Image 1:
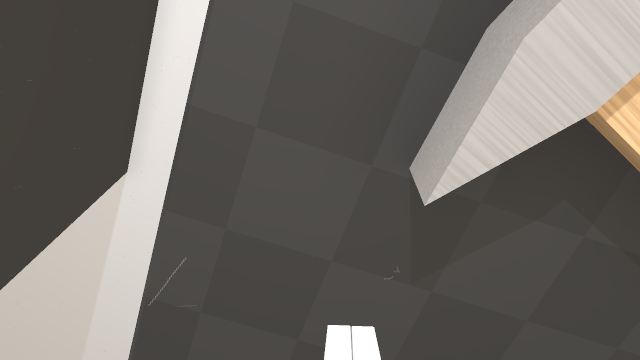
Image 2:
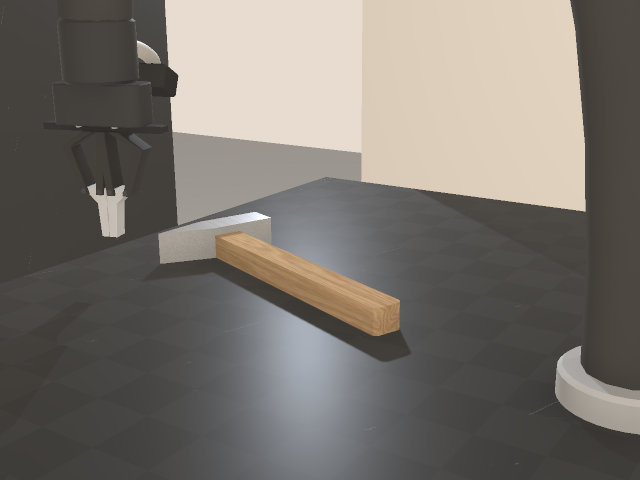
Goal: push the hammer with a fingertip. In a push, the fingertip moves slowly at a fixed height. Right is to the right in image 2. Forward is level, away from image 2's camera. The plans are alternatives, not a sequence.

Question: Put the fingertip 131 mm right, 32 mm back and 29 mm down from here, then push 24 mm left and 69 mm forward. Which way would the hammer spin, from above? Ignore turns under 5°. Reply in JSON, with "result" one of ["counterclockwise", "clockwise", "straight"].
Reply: {"result": "counterclockwise"}

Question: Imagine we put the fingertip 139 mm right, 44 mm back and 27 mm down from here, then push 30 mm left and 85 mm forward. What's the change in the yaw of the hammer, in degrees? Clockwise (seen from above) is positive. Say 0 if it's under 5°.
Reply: -23

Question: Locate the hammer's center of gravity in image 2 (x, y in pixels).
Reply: (231, 240)

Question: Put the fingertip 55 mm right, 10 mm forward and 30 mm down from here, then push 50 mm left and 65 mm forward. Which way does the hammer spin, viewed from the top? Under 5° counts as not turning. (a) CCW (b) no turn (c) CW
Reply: c

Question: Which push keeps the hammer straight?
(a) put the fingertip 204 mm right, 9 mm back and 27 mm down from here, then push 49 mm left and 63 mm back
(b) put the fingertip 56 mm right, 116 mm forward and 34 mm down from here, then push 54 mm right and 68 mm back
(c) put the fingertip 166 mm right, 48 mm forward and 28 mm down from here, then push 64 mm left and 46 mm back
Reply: (b)

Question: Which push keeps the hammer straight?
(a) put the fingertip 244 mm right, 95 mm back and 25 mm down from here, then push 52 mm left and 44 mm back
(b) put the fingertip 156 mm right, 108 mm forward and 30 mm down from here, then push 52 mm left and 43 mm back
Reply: (b)

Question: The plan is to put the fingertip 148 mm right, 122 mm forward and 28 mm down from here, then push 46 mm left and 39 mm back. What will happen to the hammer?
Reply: It slides, and turns counterclockwise by about 15° (seen from above).

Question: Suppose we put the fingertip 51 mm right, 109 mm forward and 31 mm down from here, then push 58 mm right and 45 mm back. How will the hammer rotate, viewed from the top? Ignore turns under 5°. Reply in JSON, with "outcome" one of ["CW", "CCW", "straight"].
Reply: {"outcome": "CW"}

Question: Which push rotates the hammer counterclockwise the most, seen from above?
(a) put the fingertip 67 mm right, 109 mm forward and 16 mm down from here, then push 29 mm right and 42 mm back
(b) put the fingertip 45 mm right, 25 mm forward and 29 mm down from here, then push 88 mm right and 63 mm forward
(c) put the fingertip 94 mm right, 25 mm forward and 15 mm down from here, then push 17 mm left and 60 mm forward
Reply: (b)

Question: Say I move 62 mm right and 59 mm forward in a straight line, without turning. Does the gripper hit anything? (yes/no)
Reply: no
